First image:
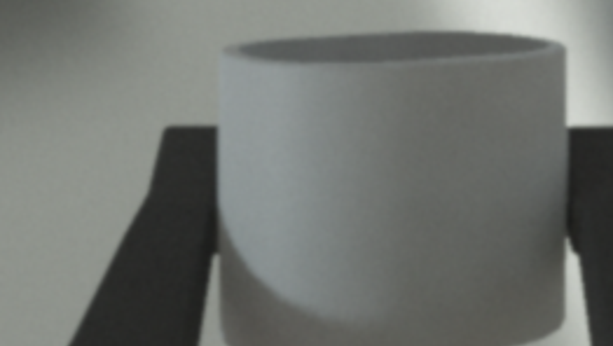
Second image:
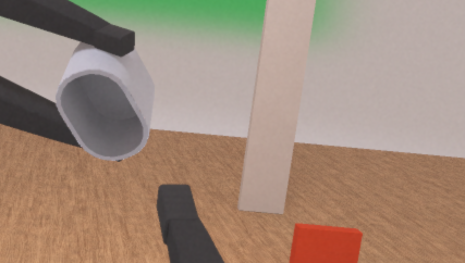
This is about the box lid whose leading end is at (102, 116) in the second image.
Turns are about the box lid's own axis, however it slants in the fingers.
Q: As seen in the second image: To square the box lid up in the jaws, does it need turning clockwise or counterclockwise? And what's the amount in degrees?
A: 29 degrees clockwise
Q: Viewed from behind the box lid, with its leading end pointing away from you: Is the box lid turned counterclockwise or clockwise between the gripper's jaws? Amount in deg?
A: 29 degrees clockwise
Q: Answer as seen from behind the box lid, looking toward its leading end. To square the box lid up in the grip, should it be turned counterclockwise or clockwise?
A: Counterclockwise
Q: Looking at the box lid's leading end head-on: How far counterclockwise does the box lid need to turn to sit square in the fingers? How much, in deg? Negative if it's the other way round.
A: -29
